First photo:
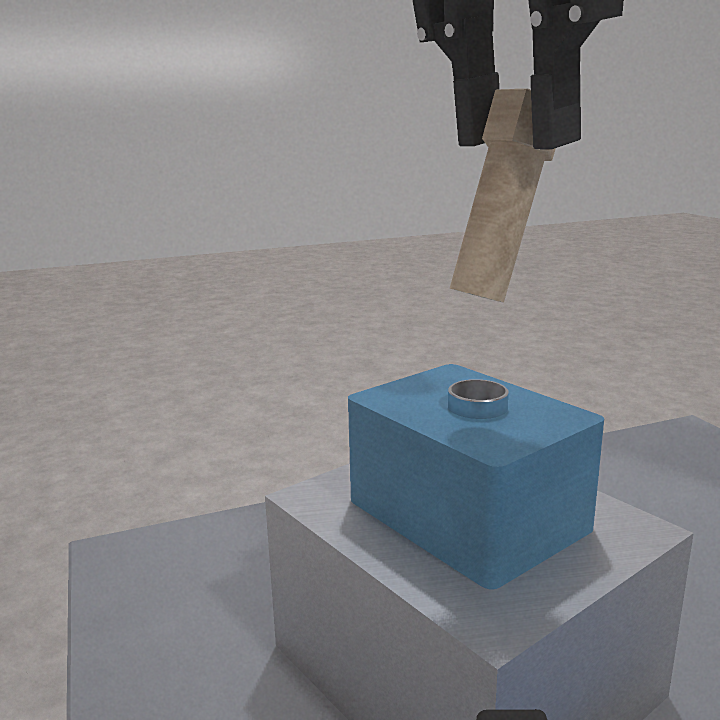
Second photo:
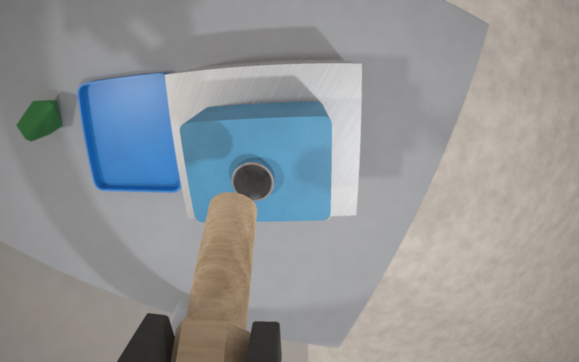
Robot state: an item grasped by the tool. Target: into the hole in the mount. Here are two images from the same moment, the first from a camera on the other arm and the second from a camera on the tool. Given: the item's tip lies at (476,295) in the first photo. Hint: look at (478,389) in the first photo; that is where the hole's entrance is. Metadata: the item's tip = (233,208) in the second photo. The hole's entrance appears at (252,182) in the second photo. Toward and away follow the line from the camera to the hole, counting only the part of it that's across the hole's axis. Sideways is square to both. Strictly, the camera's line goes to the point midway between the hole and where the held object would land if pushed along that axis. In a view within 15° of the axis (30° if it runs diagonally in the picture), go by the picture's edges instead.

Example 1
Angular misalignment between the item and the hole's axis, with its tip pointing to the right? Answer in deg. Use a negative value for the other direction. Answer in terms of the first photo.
-14

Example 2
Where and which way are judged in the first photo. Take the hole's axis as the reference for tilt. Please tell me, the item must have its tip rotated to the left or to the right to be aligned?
To the right.

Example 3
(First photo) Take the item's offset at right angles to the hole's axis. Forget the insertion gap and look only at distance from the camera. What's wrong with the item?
Too close to the camera.

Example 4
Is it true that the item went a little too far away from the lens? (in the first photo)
No

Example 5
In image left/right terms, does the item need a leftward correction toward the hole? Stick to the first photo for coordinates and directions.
No

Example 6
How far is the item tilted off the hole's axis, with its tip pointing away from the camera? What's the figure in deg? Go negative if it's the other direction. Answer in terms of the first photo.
-15

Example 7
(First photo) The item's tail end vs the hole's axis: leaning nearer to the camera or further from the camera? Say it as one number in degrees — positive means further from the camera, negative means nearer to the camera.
15
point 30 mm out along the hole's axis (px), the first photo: (480,319)
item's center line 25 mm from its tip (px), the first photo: (494,232)
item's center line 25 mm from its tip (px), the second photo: (225,256)
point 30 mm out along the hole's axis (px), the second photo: (244,208)
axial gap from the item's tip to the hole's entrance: 41.6 mm
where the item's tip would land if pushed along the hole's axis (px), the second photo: (246,173)
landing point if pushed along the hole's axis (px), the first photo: (473,395)

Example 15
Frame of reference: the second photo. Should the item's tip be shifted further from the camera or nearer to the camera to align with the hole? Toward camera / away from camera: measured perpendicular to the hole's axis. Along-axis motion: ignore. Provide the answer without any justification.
further

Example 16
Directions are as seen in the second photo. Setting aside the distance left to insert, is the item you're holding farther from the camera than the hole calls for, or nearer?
Nearer
